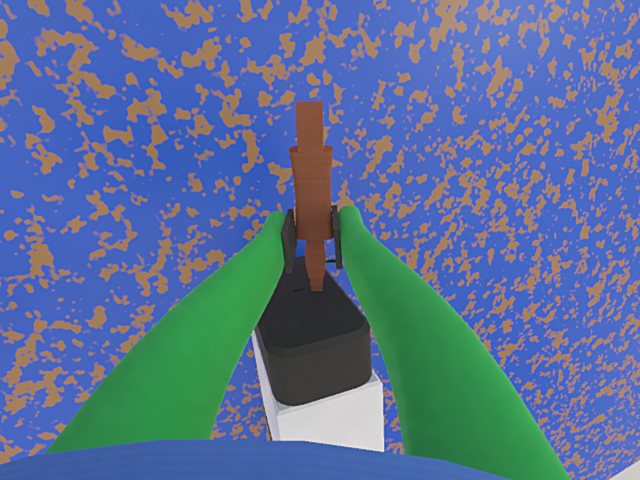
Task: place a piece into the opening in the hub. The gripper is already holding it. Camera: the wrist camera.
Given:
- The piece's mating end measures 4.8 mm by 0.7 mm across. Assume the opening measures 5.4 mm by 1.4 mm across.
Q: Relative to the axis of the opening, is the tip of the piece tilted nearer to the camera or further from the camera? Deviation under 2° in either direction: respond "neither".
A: Further
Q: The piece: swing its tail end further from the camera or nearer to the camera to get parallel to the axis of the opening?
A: Further
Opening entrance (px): (299, 289)
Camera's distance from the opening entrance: 15.3 cm
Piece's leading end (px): (317, 290)
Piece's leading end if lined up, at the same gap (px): (299, 287)
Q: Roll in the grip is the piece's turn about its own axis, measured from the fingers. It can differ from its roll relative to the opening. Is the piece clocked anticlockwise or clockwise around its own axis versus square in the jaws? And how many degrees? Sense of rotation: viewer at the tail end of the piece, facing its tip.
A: Hard to tell from this view: probably between 15.0° clockwise and 24.0° anticlockwise. A closer look or another angle would help.
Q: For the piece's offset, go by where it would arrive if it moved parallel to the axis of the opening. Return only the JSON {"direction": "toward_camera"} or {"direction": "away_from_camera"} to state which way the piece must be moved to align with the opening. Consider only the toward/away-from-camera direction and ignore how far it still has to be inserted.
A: {"direction": "away_from_camera"}
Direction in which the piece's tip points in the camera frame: [0.03, 0.86, 0.50]
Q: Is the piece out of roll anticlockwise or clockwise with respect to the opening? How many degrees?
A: Unclear from this view: somewhere between 29.0° clockwise and 10.0° anticlockwise. A closer look or another angle would help.
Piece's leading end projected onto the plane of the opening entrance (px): (317, 293)
